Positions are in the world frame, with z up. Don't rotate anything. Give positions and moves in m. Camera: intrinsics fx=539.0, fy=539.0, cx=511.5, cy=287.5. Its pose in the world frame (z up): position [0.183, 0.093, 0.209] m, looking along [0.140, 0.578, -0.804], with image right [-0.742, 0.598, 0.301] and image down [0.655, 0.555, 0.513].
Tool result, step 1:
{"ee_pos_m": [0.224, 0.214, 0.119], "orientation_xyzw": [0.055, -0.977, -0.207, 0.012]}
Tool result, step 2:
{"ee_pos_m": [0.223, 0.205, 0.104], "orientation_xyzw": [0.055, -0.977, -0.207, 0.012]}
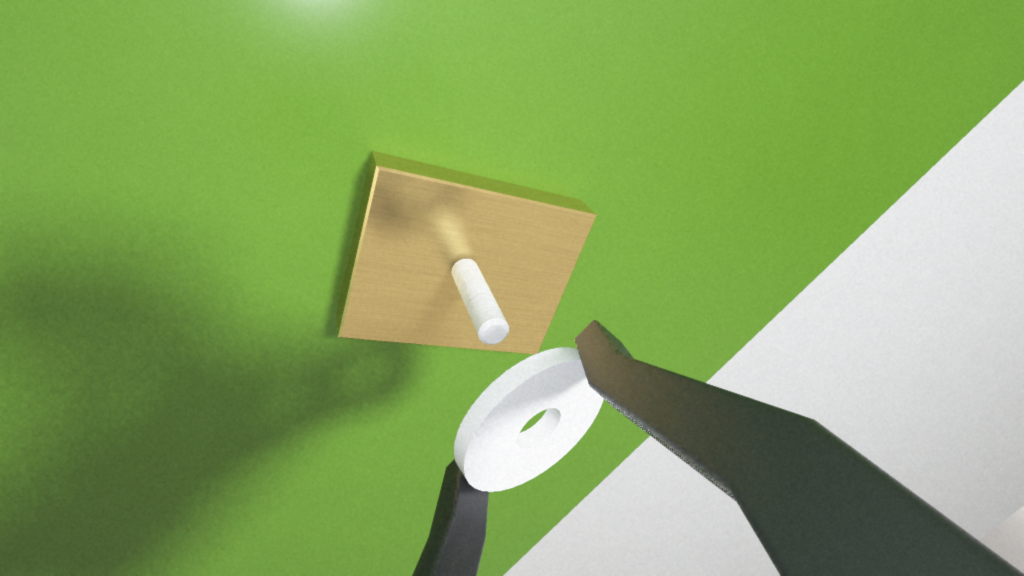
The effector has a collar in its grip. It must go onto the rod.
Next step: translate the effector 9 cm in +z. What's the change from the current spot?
[0.000, 0.000, 0.090]

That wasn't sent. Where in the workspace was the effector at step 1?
[0.224, 0.214, 0.119]
